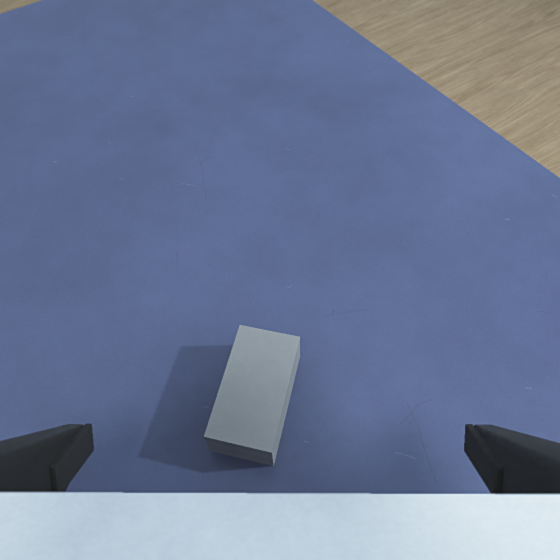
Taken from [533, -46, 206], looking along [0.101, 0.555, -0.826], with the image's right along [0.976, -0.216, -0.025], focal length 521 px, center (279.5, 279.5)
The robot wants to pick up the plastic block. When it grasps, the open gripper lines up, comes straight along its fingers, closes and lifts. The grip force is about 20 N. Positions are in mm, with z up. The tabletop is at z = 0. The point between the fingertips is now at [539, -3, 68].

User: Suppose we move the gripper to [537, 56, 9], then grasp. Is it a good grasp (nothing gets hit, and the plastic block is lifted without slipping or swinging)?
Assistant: Yes

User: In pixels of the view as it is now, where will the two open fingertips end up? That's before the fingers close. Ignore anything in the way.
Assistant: [131, 346] and [363, 345]

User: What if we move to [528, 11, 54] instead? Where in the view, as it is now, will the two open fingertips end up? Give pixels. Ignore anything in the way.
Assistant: [73, 416] and [399, 416]

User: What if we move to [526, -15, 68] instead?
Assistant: [44, 492] and [436, 494]
